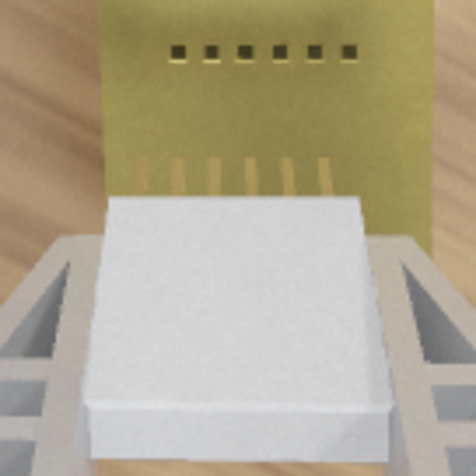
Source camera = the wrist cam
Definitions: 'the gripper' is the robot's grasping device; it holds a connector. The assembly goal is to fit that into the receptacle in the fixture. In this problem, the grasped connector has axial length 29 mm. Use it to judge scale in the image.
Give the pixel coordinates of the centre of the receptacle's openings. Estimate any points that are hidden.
(263, 53)
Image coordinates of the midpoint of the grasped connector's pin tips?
(232, 162)
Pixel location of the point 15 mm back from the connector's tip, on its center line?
(235, 284)
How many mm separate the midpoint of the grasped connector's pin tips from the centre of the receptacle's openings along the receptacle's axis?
7 mm
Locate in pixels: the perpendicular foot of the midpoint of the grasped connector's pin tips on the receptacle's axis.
(266, 98)
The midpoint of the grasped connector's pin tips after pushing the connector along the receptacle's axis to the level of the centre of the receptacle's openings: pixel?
(231, 114)
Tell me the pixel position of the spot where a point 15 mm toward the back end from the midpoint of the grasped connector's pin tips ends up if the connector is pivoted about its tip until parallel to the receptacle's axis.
(235, 284)
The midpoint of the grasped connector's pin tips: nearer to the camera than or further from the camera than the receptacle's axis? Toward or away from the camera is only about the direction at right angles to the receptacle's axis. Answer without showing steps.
further
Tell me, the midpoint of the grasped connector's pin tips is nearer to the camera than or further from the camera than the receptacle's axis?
further
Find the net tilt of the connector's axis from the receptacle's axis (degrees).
0 degrees
